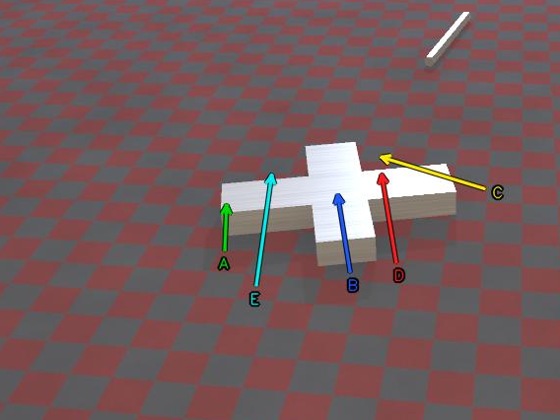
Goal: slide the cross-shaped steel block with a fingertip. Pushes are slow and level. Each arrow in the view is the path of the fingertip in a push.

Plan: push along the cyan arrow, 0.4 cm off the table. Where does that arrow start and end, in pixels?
From (256, 285) to (271, 175)

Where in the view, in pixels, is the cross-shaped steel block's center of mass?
(338, 199)

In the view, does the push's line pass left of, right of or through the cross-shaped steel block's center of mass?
Left of it

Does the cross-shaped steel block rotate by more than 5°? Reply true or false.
true
